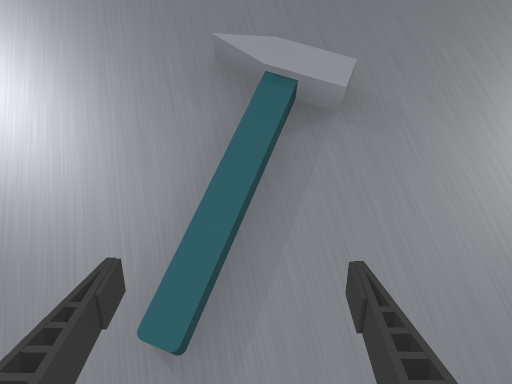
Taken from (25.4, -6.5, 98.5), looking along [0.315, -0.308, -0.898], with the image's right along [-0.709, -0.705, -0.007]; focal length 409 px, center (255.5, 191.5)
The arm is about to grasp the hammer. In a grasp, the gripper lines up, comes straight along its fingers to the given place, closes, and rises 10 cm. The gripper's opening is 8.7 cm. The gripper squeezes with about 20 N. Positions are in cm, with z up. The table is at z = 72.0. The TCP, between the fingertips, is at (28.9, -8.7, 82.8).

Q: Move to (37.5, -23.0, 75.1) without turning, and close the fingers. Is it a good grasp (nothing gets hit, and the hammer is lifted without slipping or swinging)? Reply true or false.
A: false
